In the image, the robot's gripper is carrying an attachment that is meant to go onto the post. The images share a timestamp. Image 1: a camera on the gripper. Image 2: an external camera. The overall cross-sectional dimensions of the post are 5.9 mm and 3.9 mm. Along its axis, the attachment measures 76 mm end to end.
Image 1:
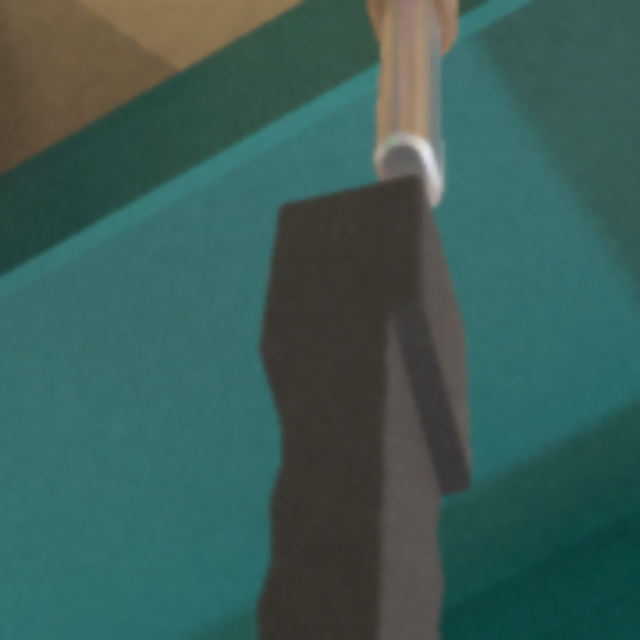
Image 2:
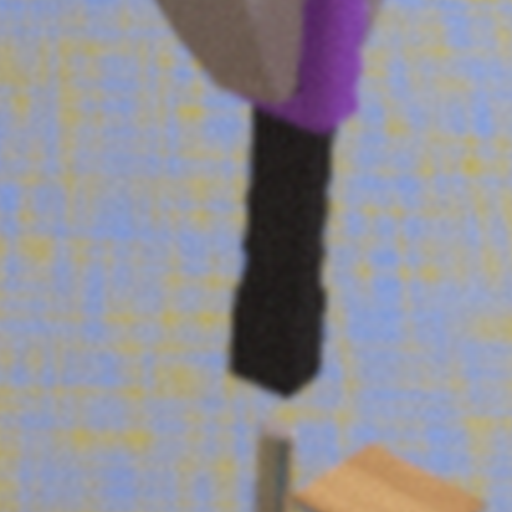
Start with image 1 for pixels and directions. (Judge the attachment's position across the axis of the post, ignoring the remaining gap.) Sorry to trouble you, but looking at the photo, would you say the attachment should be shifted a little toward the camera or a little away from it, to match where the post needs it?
toward
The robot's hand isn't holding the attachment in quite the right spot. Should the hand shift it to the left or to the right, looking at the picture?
It should shift it to the right.
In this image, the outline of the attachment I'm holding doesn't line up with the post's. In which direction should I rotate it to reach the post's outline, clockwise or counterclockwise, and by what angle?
Counterclockwise, 3°.
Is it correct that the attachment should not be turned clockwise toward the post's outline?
Yes
